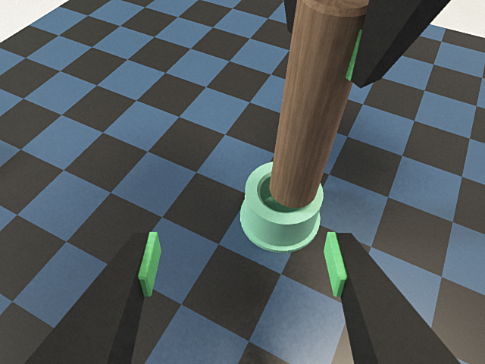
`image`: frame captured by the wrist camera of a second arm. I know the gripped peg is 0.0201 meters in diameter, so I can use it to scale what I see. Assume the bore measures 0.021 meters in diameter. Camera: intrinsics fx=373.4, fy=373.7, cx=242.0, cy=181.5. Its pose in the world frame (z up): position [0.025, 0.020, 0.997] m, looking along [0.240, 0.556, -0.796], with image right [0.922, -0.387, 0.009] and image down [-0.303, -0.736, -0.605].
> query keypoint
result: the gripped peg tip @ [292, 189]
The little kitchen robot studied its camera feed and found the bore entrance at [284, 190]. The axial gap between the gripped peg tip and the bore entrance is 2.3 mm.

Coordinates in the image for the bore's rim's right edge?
[308, 195]
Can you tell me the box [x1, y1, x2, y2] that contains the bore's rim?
[260, 171, 308, 210]
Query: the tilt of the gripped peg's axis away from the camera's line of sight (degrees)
37 degrees
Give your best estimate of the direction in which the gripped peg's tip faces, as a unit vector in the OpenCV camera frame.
[-0.03, 0.60, 0.80]
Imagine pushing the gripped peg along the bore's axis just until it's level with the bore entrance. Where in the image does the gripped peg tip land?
[291, 193]
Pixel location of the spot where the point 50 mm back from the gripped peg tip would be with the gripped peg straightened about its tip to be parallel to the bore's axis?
[310, 98]
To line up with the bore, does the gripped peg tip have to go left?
Yes
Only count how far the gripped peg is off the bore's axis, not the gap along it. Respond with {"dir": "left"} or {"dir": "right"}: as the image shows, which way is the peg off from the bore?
{"dir": "right"}
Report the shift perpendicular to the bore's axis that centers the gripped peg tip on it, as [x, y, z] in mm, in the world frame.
[-2.6, 2.5, 0.0]
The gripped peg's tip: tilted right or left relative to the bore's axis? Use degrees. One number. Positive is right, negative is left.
-1
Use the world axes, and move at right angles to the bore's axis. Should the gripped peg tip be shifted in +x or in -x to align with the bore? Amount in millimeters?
-x, 2.6 mm
